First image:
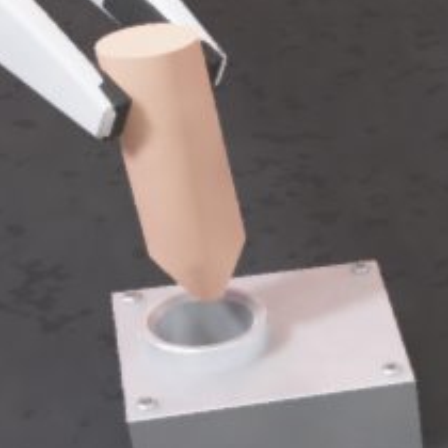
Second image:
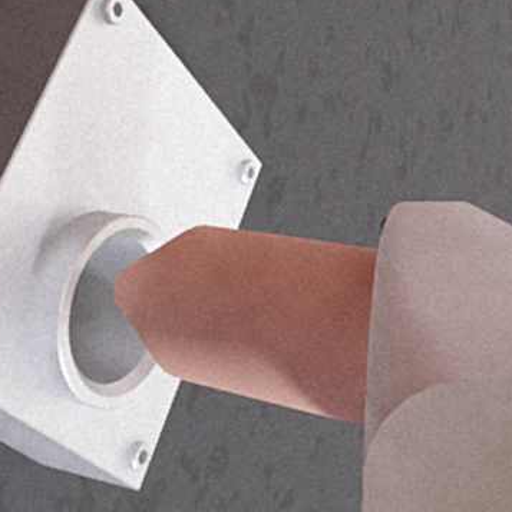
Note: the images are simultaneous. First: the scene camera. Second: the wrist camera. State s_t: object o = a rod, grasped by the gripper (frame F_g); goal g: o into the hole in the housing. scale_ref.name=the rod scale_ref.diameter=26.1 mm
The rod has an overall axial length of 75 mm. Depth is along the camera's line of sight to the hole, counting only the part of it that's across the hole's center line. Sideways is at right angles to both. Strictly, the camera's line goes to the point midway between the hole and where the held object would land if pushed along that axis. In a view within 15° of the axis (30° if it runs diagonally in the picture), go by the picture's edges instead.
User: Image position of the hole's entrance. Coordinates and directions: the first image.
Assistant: (204, 317)
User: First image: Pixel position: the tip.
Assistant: (209, 295)
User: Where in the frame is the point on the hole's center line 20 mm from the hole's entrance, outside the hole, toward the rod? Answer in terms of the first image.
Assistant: (193, 254)
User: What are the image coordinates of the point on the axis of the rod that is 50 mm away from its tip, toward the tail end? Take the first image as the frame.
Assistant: (168, 128)
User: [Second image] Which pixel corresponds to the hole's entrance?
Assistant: (125, 312)
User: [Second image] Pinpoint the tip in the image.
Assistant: (130, 288)
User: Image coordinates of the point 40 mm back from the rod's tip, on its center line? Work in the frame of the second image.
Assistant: (317, 325)
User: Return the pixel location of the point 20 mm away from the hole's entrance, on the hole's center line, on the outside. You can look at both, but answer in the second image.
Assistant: (218, 328)
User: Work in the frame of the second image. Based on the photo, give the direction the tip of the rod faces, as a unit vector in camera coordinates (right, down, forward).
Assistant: [-0.80, -0.08, 0.59]
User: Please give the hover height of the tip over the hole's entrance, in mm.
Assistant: 3.5 mm
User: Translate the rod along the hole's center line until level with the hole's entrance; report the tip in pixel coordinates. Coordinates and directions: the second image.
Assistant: (114, 285)
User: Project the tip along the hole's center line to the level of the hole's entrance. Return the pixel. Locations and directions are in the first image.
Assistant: (211, 305)
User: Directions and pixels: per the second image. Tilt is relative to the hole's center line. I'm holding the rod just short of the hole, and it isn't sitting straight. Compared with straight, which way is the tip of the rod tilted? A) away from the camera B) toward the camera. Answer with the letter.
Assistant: A
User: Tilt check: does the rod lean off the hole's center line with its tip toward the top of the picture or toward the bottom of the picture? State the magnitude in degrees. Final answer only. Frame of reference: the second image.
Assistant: Up, 2°
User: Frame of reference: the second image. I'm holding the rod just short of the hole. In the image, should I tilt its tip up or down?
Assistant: Down
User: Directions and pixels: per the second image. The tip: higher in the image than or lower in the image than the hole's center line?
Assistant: Higher
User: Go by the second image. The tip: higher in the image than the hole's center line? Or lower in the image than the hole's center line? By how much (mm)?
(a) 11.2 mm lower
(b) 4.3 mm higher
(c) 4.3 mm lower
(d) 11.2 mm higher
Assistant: b
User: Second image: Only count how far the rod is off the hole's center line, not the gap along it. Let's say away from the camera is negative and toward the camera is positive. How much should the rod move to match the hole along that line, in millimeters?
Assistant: -4.5 mm
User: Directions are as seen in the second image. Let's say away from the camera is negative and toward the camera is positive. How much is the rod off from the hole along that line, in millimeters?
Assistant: +4.5 mm
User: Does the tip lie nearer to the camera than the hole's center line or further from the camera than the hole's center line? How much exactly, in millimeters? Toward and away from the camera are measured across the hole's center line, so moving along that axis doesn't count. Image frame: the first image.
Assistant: Further, 5.7 mm
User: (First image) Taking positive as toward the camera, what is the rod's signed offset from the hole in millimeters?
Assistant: -5.7 mm
